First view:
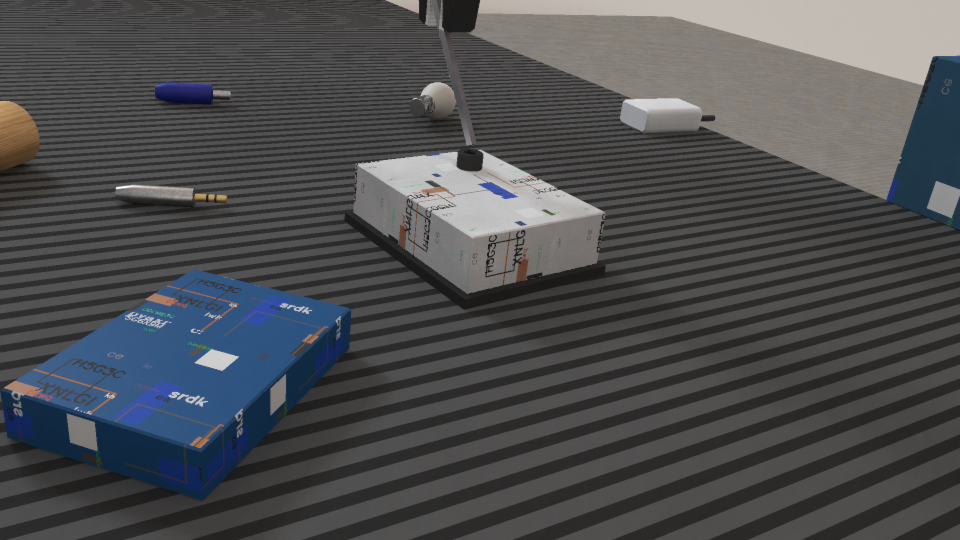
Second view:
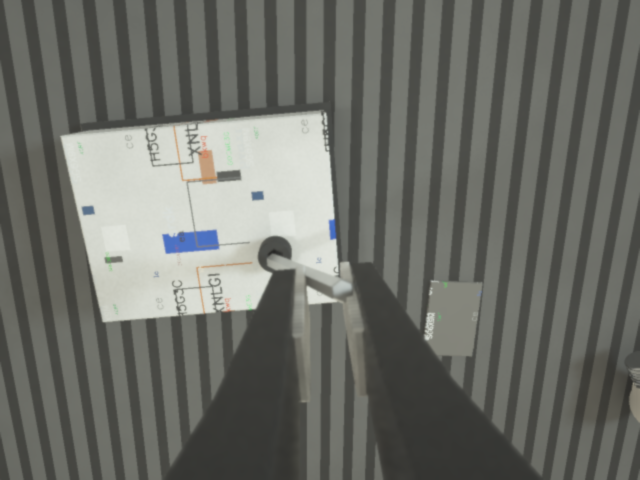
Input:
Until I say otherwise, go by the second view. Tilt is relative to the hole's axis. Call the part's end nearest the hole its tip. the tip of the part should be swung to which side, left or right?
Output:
right
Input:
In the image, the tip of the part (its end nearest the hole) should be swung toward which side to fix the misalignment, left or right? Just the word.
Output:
right
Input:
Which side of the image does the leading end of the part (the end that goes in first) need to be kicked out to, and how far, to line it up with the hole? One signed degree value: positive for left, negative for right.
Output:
-11°
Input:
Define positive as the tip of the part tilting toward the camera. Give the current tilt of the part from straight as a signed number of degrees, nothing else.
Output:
-17
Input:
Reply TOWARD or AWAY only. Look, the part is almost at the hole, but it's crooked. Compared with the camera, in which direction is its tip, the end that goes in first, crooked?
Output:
AWAY
